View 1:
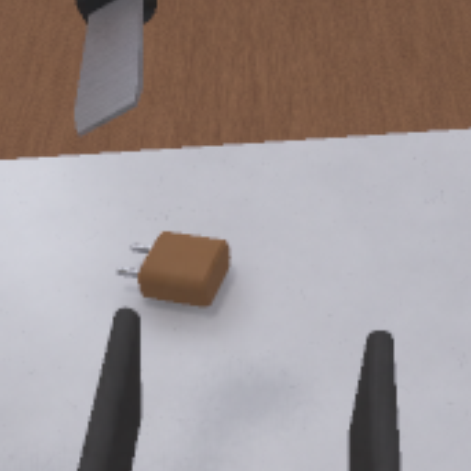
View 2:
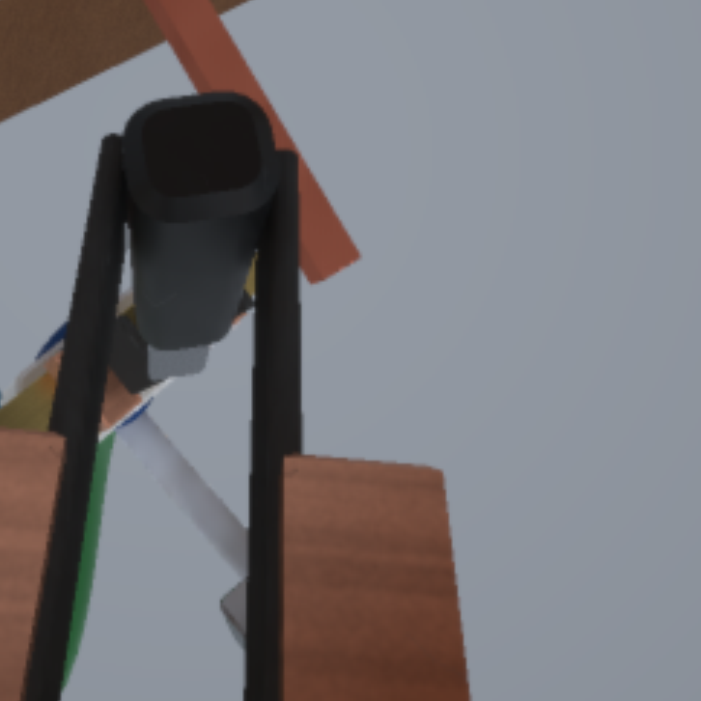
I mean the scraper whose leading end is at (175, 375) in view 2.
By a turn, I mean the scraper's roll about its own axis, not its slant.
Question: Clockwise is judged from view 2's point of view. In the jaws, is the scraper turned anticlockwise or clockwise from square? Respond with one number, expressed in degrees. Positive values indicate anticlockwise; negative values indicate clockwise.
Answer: 14

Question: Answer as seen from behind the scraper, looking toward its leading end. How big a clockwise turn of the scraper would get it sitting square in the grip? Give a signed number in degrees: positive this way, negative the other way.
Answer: 14

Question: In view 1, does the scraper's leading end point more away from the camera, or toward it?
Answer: toward

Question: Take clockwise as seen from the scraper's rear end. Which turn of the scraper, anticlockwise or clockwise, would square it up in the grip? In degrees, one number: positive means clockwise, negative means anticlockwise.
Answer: 14
